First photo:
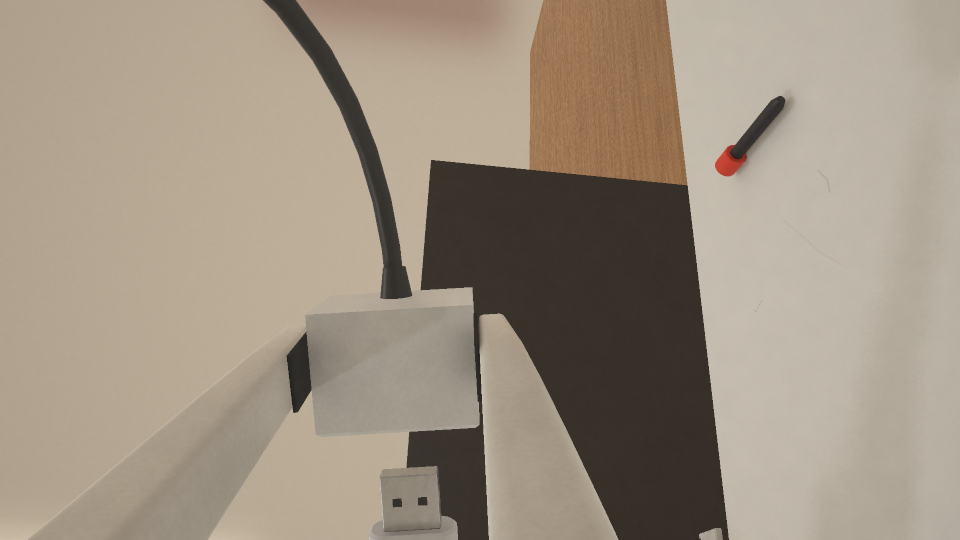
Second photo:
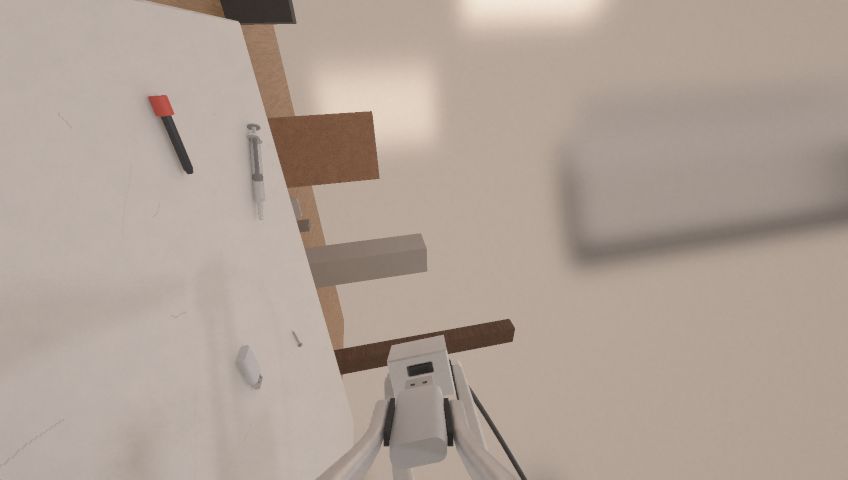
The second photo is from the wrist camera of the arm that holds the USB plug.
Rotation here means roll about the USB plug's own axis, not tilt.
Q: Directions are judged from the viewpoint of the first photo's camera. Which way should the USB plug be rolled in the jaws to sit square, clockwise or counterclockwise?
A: counterclockwise
